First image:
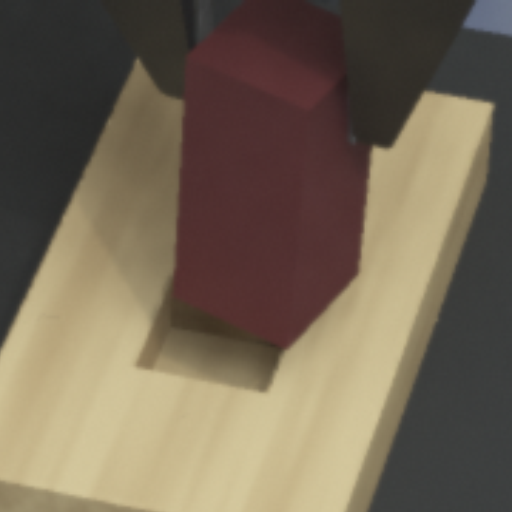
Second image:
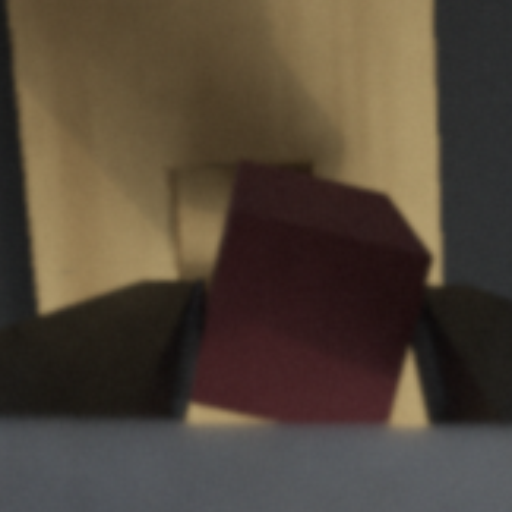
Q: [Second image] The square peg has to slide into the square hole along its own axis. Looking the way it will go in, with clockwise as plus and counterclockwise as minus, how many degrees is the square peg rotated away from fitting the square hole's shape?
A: +17°

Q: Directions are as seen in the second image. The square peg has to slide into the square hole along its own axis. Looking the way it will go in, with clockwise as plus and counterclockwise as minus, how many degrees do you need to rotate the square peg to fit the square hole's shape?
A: -17°

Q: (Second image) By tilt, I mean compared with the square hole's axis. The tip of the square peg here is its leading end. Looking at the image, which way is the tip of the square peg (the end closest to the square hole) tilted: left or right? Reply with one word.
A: left

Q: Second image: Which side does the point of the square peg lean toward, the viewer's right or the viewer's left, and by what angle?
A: The viewer's left, 2°

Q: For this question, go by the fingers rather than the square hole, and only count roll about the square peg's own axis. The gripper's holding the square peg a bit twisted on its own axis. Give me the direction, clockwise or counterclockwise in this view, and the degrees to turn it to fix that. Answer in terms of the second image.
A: Counterclockwise, 13°

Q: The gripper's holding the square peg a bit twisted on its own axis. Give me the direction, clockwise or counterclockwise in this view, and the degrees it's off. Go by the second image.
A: Clockwise, 13°

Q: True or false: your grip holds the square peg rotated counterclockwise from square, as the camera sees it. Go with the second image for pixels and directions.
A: False

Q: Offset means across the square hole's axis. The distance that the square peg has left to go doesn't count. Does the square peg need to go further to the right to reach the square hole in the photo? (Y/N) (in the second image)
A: N

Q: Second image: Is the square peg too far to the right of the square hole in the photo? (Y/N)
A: Y

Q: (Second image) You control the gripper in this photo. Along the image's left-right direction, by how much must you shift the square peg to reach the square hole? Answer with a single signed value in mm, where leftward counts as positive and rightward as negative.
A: +6.2 mm
